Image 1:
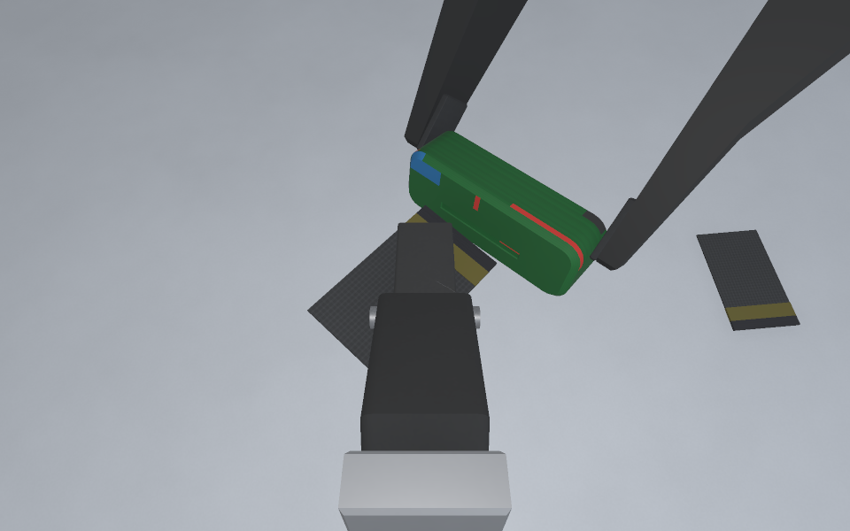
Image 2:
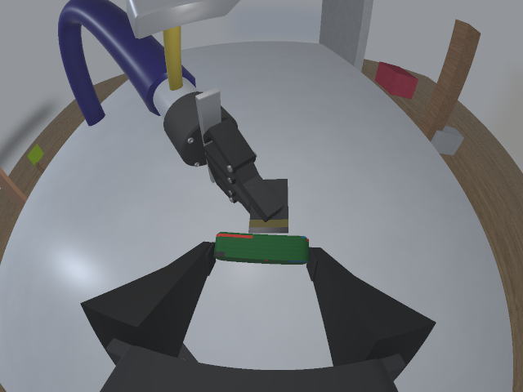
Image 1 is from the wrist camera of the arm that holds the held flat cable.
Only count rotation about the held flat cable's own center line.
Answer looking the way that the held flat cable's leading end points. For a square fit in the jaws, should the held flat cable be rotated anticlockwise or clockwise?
Anticlockwise

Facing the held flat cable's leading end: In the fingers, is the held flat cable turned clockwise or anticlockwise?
Anticlockwise

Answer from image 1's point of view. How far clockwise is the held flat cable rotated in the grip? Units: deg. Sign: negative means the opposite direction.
+14.3
